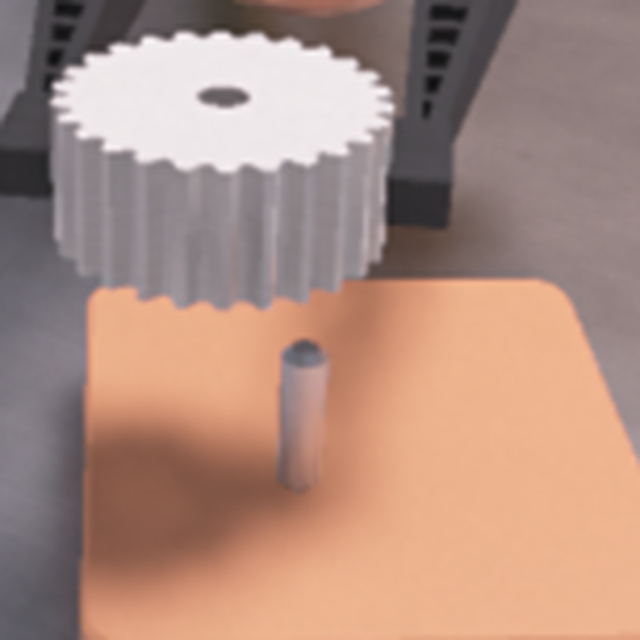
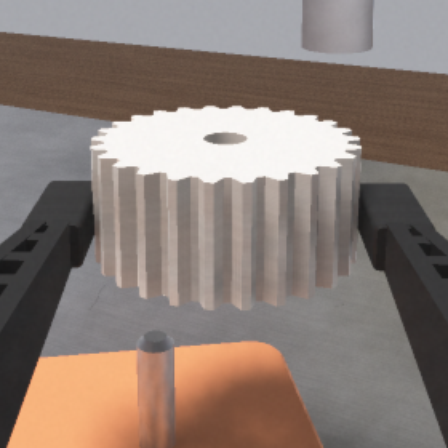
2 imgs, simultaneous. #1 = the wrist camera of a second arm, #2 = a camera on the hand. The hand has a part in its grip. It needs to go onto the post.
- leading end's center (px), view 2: (225, 247)
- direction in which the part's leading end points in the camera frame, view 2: [0.00, 0.97, 0.24]
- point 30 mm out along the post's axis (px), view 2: (152, 189)
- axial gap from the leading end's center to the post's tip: 19 mm
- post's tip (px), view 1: (305, 346)
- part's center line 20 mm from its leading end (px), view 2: (225, 145)
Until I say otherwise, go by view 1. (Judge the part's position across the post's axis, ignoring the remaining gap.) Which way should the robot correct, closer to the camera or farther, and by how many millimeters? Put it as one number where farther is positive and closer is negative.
-1 mm
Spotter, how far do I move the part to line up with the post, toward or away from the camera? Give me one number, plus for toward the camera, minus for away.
+1 mm
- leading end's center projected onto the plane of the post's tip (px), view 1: (217, 338)
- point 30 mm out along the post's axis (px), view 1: (314, 167)
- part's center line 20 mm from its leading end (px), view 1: (223, 104)
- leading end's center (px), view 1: (219, 229)
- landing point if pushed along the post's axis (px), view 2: (224, 337)
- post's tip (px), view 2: (155, 336)
